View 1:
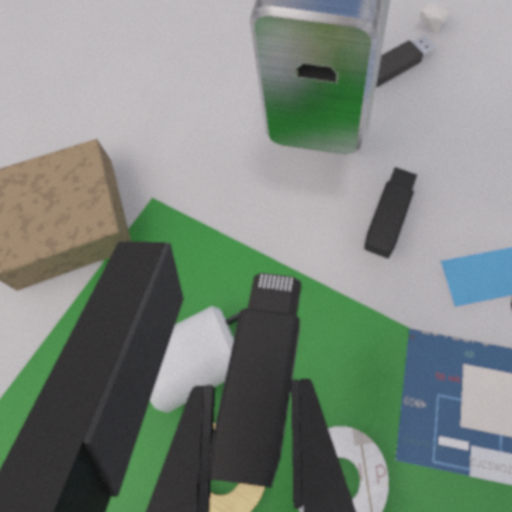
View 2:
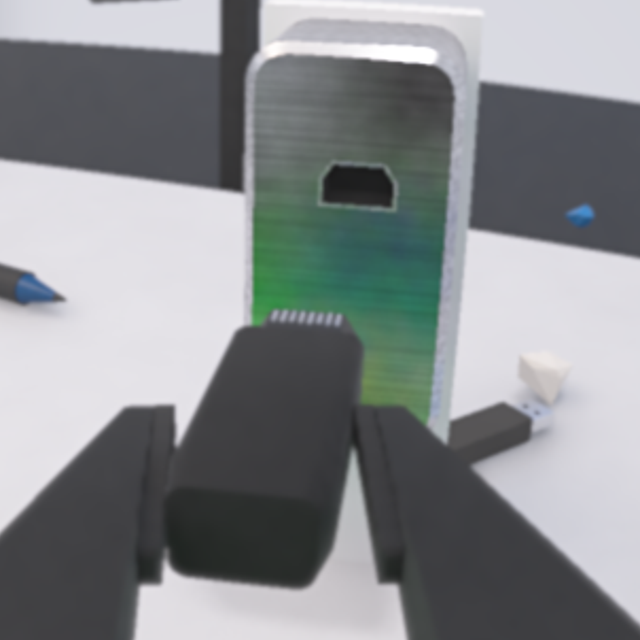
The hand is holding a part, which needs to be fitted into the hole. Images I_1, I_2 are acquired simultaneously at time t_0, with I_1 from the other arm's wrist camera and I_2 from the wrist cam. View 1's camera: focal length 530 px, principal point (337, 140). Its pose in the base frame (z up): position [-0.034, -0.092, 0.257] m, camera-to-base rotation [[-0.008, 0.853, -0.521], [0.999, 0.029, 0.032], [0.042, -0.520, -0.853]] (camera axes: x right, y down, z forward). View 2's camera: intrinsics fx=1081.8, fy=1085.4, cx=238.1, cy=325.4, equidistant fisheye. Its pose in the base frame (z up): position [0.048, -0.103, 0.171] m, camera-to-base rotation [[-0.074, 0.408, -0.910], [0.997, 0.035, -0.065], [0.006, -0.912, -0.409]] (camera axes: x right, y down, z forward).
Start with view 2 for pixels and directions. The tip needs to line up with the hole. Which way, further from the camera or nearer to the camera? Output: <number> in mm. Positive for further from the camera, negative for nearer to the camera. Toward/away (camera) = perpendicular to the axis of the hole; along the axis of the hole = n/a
1.9

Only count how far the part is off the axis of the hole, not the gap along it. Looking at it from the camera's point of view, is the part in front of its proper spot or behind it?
front

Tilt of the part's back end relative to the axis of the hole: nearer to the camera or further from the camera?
Nearer

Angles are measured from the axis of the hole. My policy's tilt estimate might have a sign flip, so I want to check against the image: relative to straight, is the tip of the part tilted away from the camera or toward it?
The tip is tilted away from the camera.

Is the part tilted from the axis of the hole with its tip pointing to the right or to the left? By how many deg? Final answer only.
1° left

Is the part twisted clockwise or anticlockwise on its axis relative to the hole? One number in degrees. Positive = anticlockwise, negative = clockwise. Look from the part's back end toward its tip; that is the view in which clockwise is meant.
0

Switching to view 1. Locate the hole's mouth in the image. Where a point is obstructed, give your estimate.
(316, 72)

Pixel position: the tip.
(277, 278)

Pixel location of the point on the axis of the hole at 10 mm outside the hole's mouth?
(311, 95)

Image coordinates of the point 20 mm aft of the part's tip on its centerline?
(263, 355)

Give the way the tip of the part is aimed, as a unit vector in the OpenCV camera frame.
[0.11, -0.82, 0.56]

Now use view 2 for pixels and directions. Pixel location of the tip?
(307, 338)

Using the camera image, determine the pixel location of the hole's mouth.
(357, 185)

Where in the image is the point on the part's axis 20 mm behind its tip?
(285, 406)

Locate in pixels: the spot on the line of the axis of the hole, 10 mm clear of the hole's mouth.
(352, 201)

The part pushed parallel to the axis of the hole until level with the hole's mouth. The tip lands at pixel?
(365, 178)

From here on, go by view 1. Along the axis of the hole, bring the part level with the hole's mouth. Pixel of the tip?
(320, 70)

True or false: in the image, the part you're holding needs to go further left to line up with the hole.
True

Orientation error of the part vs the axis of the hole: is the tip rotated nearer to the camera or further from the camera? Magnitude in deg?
2° further

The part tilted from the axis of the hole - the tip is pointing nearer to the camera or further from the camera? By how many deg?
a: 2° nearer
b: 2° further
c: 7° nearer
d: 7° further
b
